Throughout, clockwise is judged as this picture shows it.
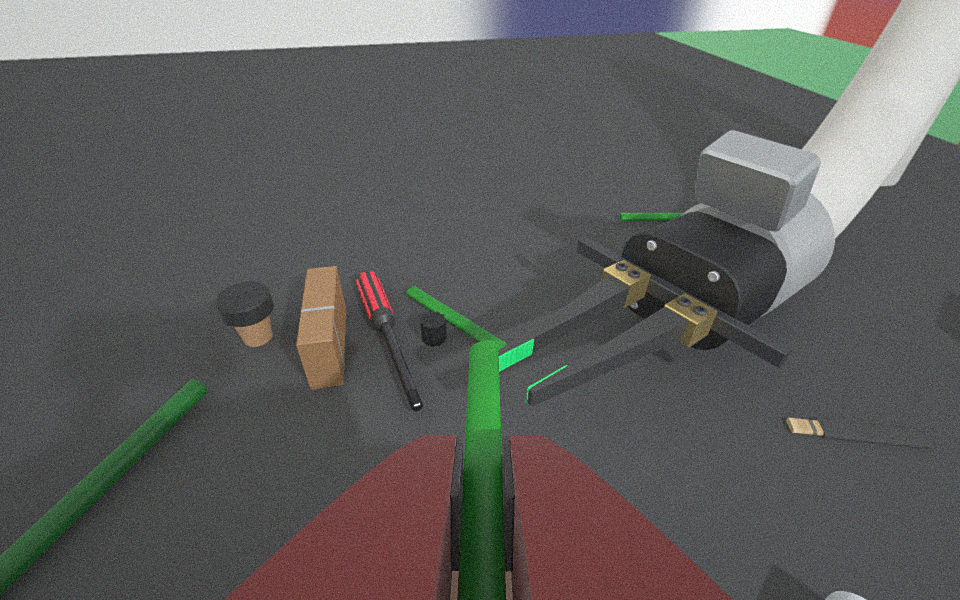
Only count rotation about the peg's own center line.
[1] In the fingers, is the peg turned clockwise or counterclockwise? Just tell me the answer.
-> counterclockwise
